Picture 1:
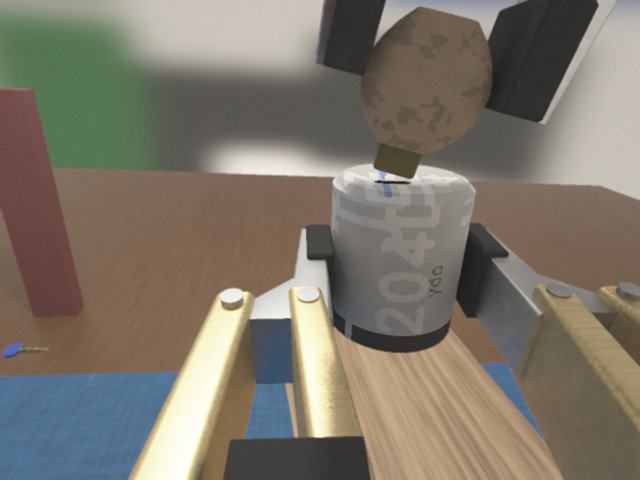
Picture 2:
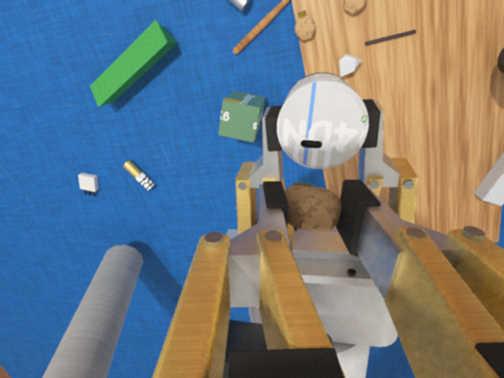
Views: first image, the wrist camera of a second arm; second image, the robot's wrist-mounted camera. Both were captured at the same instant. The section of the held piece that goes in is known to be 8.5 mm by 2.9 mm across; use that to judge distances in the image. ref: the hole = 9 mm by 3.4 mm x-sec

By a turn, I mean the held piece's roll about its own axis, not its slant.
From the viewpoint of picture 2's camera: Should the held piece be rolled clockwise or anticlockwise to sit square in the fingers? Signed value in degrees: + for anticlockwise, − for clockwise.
6
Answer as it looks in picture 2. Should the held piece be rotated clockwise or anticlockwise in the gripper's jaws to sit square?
anticlockwise
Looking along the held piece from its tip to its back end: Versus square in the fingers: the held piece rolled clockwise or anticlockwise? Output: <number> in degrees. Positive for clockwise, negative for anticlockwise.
-6
